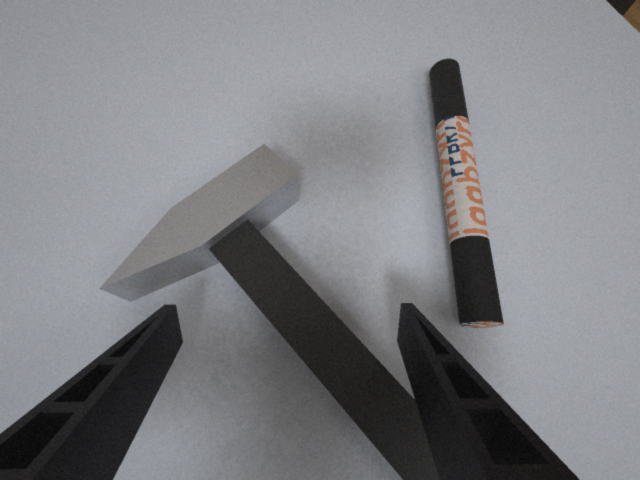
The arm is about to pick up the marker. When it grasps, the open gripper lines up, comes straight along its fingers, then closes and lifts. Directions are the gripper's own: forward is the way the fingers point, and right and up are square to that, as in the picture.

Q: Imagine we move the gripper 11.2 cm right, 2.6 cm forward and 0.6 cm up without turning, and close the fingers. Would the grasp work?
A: No.

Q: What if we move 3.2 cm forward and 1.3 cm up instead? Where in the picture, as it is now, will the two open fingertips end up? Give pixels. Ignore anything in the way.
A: (204, 252) and (384, 251)

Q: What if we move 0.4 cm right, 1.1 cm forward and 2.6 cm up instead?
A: (191, 244) and (408, 243)
